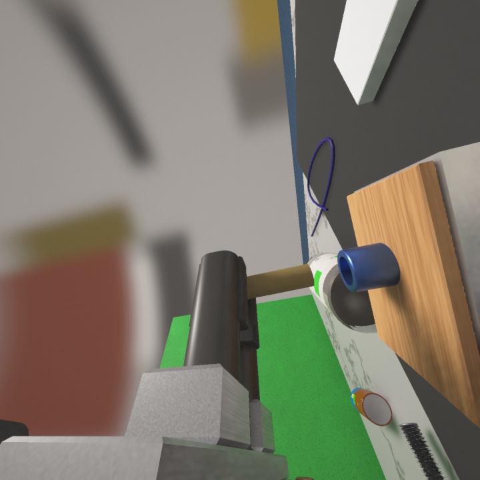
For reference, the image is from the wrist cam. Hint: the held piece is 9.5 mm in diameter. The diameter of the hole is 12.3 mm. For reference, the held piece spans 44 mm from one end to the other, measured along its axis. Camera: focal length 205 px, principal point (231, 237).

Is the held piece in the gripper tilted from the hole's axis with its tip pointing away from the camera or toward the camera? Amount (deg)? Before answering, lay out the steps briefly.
If it were straight, the held piece would be seen about 81° from end-on
It's seen about 77° from end-on
Its rear end leans 81 - 77 = 4° toward the camera, so its tip points away from the camera
=> 4 degrees away

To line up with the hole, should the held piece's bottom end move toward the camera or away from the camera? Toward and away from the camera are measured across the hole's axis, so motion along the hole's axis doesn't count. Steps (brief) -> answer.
Tip at (310, 274), hole at (345, 270)
Gap along the axis ≈ 14.6 mm
Pushed straight in, it lands at (346, 268)
Its miss has a component of 1.7 px toward the camera
Scale that way ≈ 0.83 px/mm
Offset = 1.7 / 0.83 = 2.0 mm
=> Away

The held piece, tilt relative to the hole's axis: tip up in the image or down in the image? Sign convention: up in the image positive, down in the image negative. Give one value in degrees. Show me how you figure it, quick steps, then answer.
Tip at (310, 274)
20 mm back along its center line: (263, 284)
If it were straight, that would be at (263, 283)
The difference has a component of 1.1 px down in the image
At about 2.39 px/mm, that's 1.1 / 2.39 = 0.5 mm
Its rear end leans asin(0.5 / 20) = 1° that way, so its tip points up in the image
=> 1

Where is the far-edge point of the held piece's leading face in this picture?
(307, 275)

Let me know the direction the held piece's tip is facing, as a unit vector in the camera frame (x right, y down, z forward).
[0.97, -0.22, -0.09]

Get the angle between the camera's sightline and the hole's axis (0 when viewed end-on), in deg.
72

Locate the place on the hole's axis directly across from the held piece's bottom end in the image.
(309, 277)
